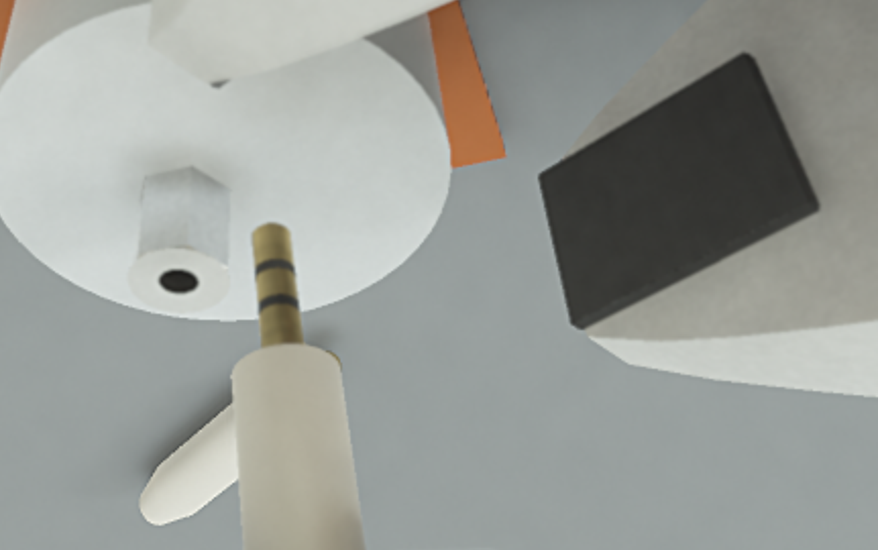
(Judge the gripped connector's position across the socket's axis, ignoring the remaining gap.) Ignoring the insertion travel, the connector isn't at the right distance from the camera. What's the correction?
Move it farther from the camera.

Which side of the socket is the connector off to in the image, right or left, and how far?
Right, 8.1 mm

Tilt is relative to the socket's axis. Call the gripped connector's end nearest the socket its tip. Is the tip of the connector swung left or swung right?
It's swung left.

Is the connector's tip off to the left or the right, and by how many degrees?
The left, 4.8°

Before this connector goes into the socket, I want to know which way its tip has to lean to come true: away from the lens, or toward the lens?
Away from the lens

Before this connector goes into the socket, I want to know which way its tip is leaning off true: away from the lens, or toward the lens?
Toward the lens
